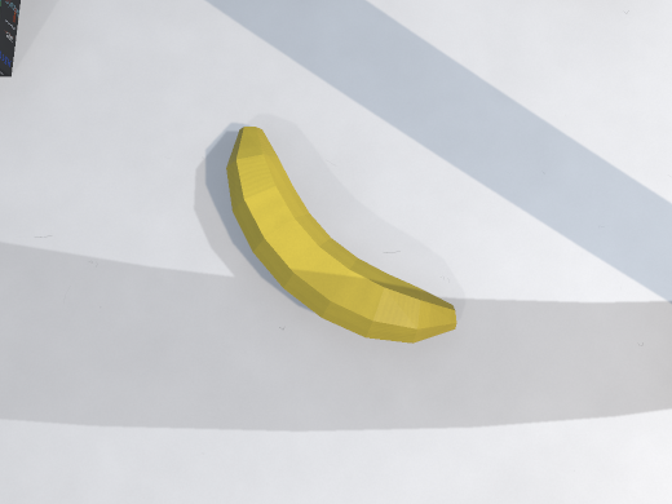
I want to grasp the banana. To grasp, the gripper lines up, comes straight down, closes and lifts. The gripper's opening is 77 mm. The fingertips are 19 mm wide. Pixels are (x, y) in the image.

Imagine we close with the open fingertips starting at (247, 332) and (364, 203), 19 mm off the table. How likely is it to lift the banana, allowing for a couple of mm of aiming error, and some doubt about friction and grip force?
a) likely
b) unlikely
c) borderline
c
